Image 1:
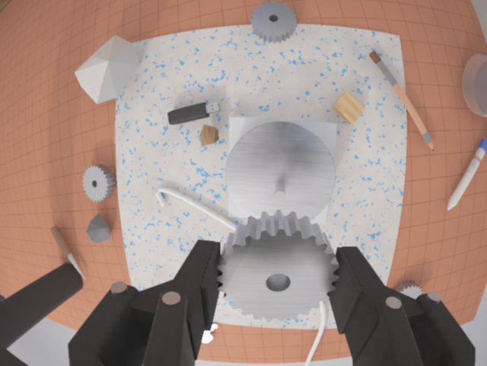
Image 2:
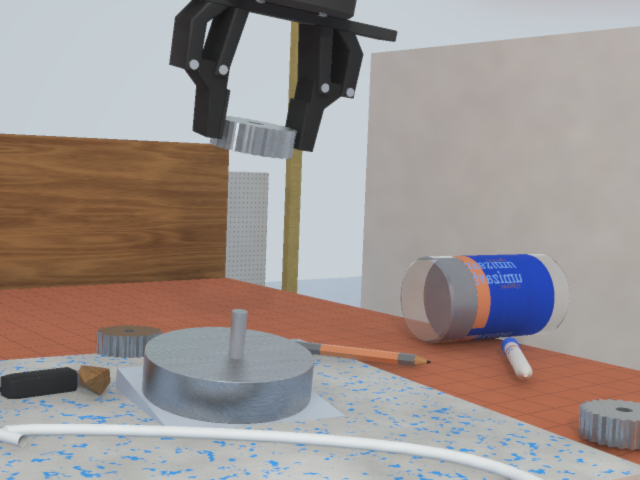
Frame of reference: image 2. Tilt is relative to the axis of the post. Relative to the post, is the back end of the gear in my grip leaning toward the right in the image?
Yes

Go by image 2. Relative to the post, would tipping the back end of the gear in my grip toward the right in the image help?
No

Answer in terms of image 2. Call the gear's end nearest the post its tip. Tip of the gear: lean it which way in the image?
Right

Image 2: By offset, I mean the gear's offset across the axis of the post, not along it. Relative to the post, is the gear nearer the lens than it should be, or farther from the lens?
Farther

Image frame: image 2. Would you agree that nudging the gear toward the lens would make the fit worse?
No

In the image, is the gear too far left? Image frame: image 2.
Yes

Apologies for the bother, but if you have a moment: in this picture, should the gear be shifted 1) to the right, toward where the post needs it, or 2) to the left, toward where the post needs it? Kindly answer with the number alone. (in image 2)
1
